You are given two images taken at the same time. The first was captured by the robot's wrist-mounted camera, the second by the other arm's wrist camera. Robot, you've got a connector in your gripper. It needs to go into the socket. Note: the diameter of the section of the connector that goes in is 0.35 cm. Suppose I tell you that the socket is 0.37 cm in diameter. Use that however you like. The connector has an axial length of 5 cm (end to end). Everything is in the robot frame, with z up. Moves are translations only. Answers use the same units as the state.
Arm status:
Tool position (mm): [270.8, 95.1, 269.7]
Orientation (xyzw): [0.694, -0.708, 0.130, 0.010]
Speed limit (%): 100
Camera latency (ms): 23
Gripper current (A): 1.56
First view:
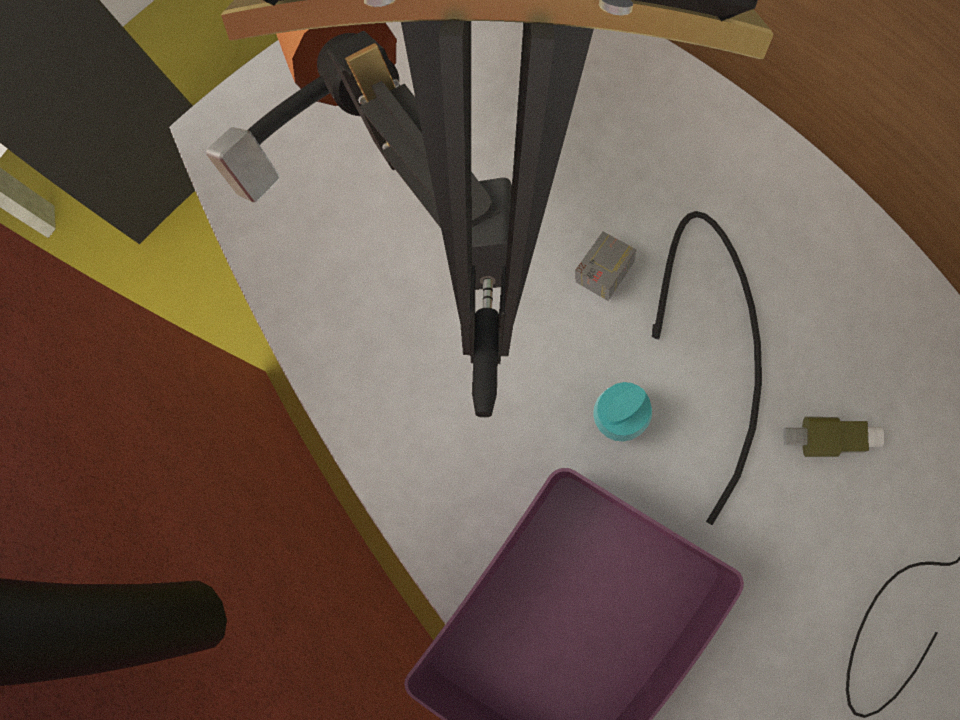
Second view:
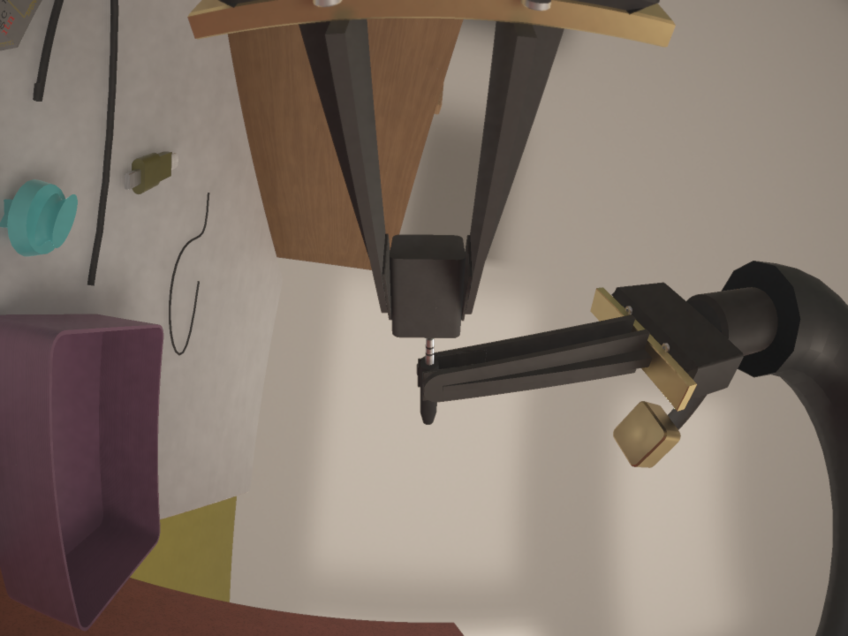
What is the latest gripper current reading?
1.56 A
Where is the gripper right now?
[270.8, 95.1, 269.7]
